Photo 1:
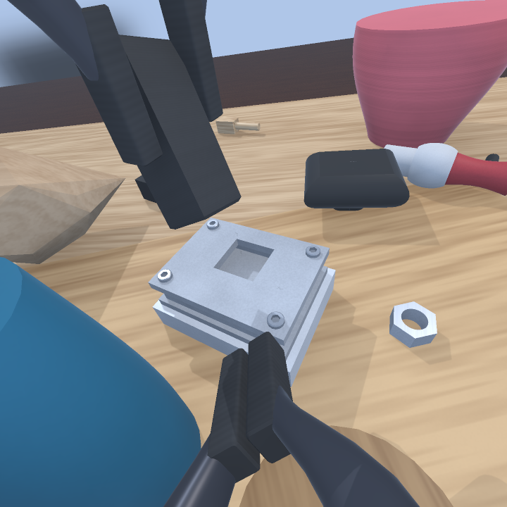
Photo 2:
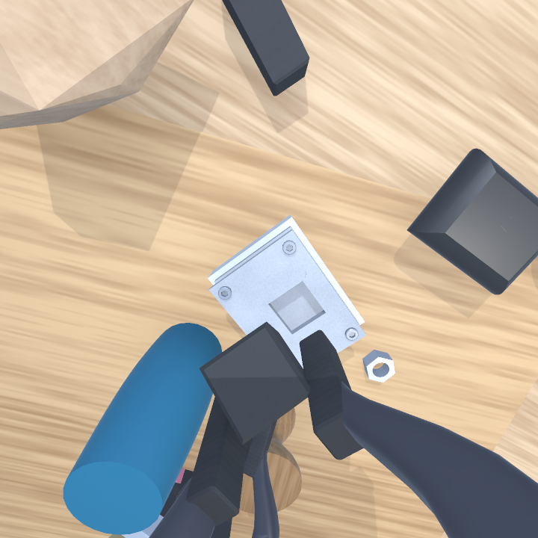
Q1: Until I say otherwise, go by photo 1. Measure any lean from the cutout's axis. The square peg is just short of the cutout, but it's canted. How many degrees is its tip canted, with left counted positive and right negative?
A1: -10.4°
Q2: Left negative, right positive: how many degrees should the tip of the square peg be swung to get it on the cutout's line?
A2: -10.4°
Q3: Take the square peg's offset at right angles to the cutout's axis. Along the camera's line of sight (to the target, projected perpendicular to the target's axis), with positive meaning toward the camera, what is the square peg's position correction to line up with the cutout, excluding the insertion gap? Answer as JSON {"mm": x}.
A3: {"mm": -10.9}
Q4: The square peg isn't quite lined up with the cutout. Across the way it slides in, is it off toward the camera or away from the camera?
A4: toward
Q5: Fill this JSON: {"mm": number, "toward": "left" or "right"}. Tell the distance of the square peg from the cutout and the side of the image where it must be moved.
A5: {"mm": 9.5, "toward": "right"}
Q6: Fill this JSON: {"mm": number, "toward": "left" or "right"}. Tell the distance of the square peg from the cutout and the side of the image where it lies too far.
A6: {"mm": 9.5, "toward": "left"}
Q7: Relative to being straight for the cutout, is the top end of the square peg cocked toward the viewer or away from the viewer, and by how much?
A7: Away from the viewer, 29.5°
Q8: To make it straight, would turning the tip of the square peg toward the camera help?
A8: No
